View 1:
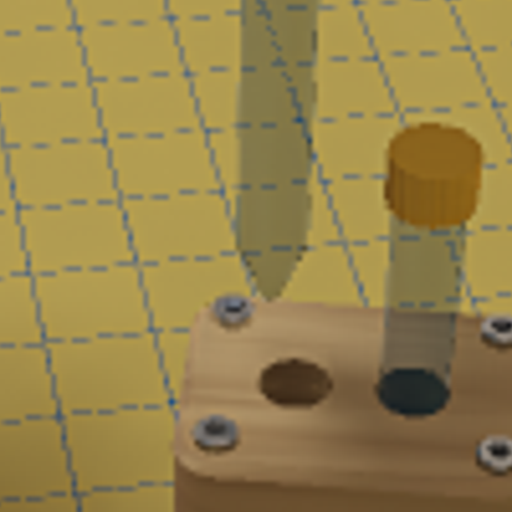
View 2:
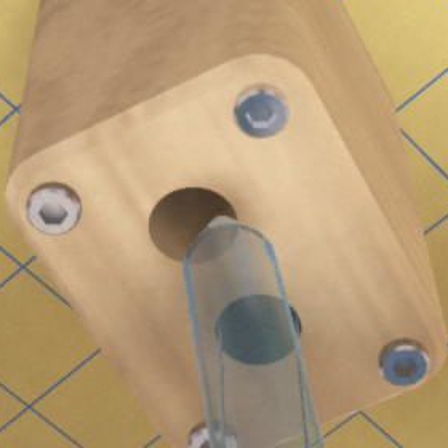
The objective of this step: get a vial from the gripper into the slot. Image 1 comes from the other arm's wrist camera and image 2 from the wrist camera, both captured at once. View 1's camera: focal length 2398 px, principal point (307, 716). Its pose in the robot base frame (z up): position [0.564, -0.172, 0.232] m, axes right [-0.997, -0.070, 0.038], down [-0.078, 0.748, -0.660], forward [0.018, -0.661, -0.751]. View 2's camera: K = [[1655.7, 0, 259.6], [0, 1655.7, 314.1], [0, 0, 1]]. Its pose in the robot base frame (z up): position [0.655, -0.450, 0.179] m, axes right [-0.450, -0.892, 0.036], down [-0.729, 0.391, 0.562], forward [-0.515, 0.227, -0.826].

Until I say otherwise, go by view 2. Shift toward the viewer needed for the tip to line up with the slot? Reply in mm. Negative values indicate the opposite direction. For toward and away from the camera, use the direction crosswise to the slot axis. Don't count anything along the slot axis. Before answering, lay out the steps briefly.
View 2: tip at (221, 225), slot at (193, 226)
View 1: tip at (269, 296), slot at (294, 383)
Let g be the gap along the axis, d the offset away from view 2's camera, and s the offset to the right in view 2
s ≈ 2.9 mm
In view 2 it looks 0.0 mm out along the axis: 0.52 g + 0.86 d - 0.01 s = 0.0
In view 1 it looks 10.9 mm out along the axis: 0.76 g - 0.32 d + 0.57 s = 10.9
Solving: g = 9.7 mm, d = -5.8 mm
Answer: -5.8

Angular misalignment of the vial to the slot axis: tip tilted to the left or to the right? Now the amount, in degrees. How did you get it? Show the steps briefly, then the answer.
Tip at (221, 225)
30 mm back along its center line: (256, 395)
If it were straight, that would be at (227, 410)
The difference has a component of 29.3 px to the right
At about 11.93 px/mm, that's 29.3 / 11.93 = 2.5 mm
Its rear end leans asin(2.5 / 30) = 5° that way, so its tip points to the left
Answer: left, 5 degrees

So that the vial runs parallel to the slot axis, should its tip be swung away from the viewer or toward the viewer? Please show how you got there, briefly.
If it were straight, the vial would be seen about 31° from end-on
It's seen about 29° from end-on
Its rear end leans 31 - 29 = 2° toward the viewer, so its tip points away from the viewer
Answer: toward
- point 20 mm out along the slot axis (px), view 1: (300, 258)
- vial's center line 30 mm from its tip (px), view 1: (277, 81)
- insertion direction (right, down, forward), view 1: [-0.04, 0.66, 0.75]
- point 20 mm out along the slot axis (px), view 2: (194, 334)
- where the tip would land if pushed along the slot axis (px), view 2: (220, 177)
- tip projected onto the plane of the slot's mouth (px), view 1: (267, 355)

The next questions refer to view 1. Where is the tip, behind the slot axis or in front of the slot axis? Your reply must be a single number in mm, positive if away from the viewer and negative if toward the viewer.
5.4

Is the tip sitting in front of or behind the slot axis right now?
behind

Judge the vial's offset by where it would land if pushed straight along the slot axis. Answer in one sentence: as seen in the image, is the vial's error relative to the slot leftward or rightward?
Its error is leftward.

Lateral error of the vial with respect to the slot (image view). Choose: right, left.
Left
